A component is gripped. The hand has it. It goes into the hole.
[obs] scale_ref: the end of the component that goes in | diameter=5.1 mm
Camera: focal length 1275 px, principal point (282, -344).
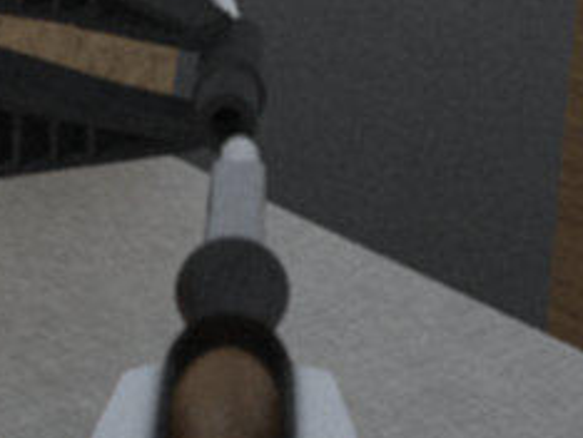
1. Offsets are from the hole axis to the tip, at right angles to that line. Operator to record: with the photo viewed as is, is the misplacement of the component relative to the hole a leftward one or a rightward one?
Rightward
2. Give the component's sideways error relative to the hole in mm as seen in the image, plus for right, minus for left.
+2.5 mm
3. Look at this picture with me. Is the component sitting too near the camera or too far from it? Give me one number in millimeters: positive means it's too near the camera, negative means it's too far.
+3.8 mm
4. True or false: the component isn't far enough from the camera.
True
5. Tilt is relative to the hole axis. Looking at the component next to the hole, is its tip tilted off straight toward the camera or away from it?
Its tip is tilted off toward the camera.
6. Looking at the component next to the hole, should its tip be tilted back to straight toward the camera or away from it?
Its tip should be tilted back away from the camera.
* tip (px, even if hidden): (239, 152)
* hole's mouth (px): (226, 124)
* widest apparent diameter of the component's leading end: 29 px
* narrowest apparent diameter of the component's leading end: 28 px
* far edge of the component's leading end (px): (238, 166)
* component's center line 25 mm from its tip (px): (235, 237)
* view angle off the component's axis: 23.9°
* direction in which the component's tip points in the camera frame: [-0.01, -0.05, 1.00]
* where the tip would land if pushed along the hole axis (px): (243, 101)
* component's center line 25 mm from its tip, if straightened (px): (235, 226)
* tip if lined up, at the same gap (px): (220, 176)
